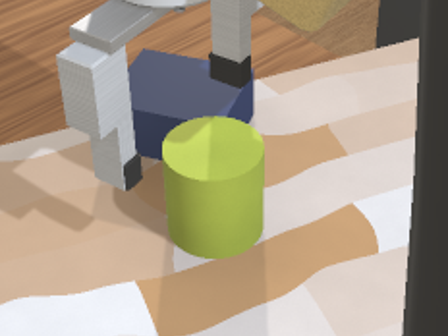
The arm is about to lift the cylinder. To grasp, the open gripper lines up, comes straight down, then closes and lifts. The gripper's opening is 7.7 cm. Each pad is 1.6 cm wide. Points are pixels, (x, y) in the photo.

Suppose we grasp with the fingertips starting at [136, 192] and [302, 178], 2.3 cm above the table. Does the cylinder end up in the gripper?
Yes.
